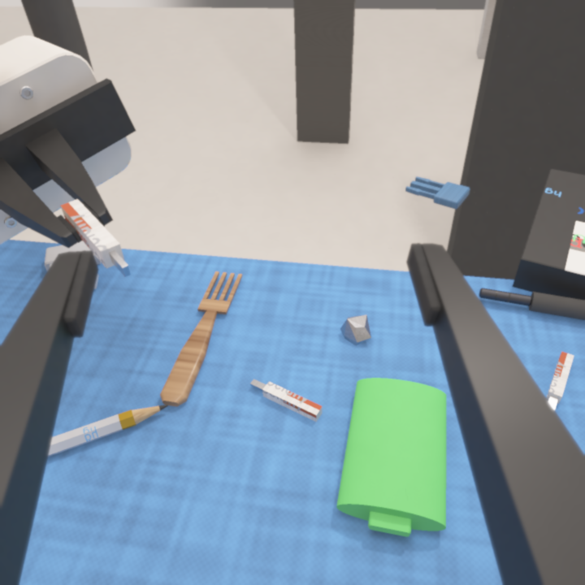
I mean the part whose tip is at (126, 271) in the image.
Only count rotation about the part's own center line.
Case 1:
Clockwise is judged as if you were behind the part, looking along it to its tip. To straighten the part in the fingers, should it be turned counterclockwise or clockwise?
clockwise
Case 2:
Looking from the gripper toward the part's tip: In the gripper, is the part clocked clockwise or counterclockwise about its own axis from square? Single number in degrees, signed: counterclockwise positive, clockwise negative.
12
